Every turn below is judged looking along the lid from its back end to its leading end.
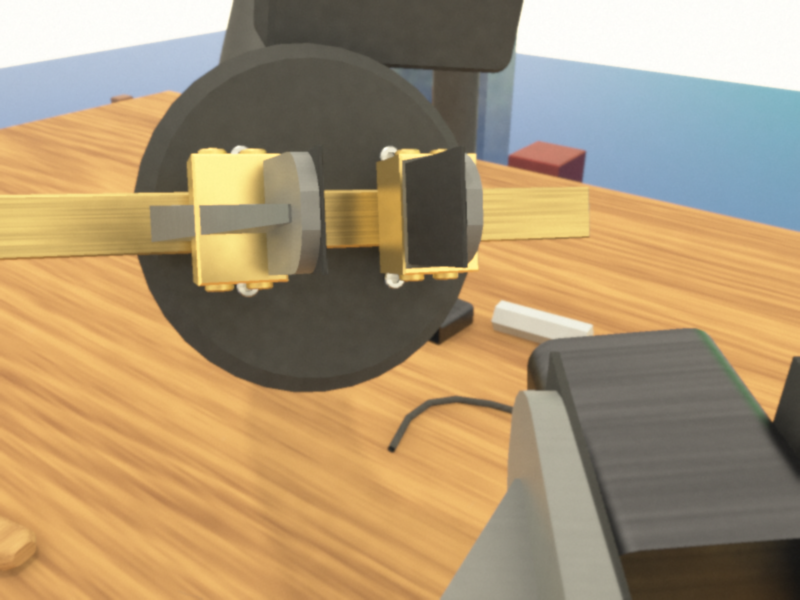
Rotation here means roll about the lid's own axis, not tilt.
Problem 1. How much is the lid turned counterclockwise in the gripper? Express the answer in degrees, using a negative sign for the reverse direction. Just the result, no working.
5

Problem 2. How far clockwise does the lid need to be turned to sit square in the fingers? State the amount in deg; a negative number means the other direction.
5
